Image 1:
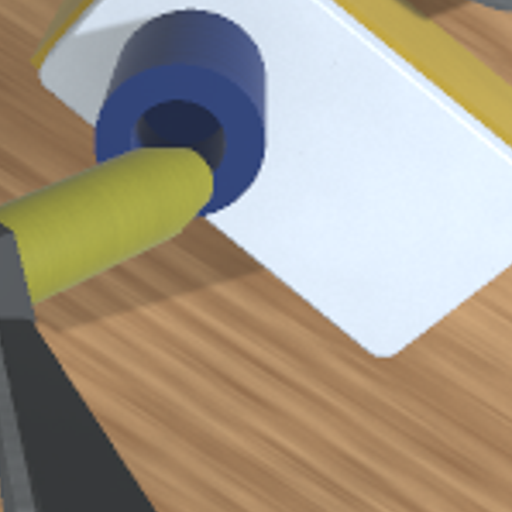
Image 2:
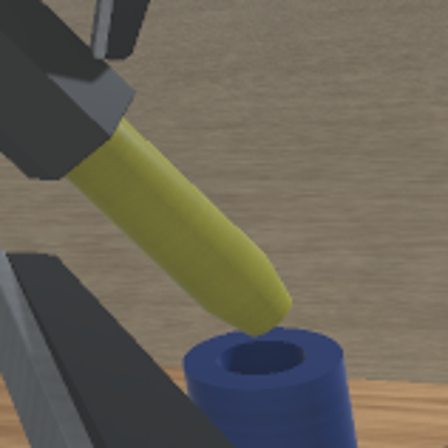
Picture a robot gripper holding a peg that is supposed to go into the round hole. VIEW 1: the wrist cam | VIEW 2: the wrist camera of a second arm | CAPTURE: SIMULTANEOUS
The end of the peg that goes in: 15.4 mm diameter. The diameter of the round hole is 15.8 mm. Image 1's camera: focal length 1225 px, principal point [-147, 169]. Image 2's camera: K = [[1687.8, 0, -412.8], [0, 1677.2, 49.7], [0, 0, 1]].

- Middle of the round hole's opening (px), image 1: [177, 143]
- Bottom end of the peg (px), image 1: [186, 178]
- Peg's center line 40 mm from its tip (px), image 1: [17, 254]
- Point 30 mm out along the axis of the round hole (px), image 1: [165, 216]
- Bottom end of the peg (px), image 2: [268, 315]
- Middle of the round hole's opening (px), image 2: [261, 357]
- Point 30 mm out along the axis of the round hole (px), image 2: [236, 209]
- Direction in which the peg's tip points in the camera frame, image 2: [0.72, 0.69, 0.05]
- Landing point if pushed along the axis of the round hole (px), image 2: [276, 360]
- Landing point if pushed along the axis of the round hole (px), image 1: [189, 157]
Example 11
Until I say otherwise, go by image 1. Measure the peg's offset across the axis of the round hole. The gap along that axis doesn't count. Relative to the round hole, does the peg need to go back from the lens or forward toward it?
Forward toward the lens, 2.3 mm.
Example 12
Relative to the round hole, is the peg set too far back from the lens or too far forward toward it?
Too far back from the lens, 2.3 mm.
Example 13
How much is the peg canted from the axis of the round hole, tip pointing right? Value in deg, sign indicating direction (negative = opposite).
34
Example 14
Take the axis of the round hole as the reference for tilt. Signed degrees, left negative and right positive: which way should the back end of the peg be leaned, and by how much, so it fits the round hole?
+34°
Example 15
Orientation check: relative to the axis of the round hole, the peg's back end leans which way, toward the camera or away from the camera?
Away
